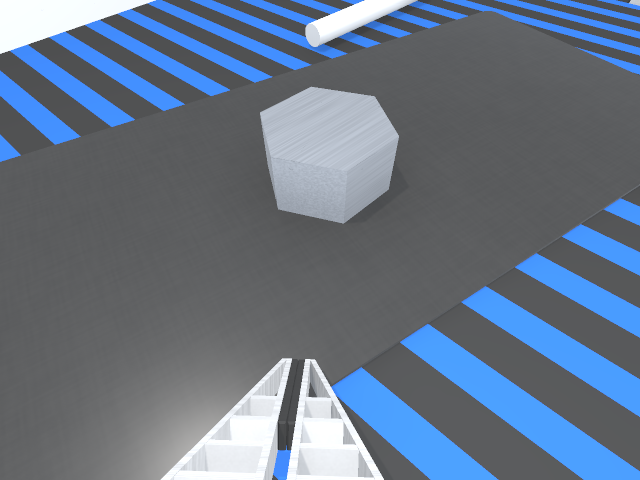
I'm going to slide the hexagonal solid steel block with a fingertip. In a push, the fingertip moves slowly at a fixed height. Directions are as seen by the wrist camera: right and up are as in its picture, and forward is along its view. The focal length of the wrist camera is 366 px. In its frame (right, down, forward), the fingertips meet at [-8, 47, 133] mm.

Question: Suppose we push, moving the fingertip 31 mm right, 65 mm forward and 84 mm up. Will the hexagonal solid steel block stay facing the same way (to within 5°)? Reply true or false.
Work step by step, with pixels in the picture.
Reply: The push goes from [298, 369] to [363, 170].
In the picture, it goes mostly up.
The center of mass is at [326, 152]. Projected to the push's height, it's at [326, 166].
The push's line passes right of the center of mass.
Pushing up, right of the center of mass, turns it counterclockwise.
Answer: false
